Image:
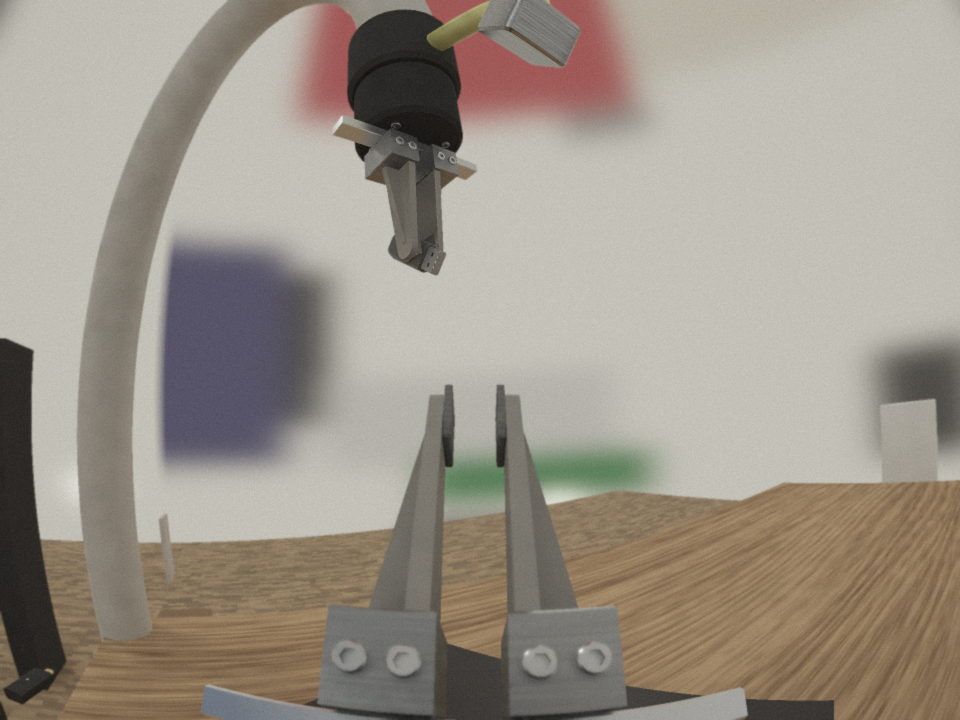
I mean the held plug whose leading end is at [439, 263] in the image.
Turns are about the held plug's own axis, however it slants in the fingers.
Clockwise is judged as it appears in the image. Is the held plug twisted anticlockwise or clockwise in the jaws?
clockwise
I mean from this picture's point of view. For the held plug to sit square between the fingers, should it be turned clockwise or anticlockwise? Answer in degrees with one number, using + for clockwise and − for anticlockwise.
-6
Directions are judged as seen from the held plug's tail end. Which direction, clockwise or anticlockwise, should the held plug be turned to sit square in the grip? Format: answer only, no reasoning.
clockwise
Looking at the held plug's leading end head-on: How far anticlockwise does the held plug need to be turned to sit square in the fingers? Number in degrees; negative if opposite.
6
